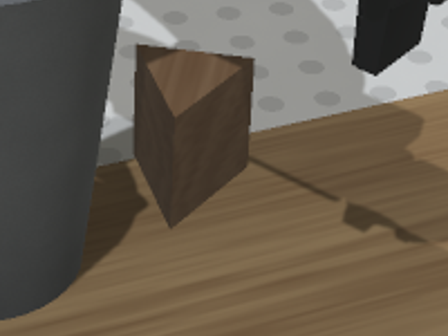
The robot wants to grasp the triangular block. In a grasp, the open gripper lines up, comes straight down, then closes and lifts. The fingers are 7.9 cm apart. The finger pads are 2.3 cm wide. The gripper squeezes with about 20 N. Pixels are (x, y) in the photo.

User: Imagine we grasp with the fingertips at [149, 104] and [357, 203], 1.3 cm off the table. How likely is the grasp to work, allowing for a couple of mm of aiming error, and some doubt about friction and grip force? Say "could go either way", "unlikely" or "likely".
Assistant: could go either way
